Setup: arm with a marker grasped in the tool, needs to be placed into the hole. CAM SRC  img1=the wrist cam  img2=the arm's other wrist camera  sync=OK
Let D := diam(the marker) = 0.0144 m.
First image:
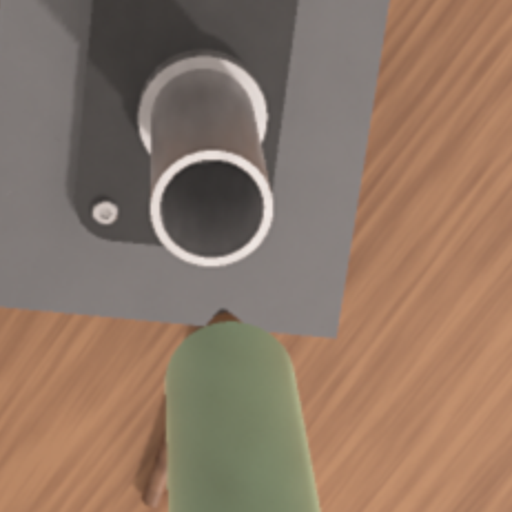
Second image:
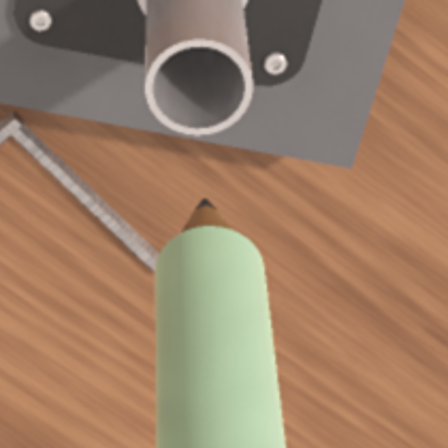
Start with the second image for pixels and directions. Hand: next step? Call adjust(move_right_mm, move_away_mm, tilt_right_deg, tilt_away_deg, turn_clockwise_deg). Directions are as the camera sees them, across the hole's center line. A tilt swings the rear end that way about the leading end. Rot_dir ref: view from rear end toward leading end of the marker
adjust(0.0, 0.0, 0, 0, 0)
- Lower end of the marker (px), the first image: (223, 314)
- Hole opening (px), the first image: (211, 209)
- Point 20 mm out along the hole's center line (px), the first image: (217, 259)
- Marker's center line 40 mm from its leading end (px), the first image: (239, 472)
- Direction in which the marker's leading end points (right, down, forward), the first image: [-0.03, -0.38, 0.92]
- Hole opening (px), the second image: (198, 88)
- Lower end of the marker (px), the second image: (204, 202)
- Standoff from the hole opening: 0.038 m
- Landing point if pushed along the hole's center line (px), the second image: (198, 87)
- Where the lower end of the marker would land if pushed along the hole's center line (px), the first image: (212, 208)
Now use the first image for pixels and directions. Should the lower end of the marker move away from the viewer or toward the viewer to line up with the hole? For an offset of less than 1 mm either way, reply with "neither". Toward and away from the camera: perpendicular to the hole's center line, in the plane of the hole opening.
neither
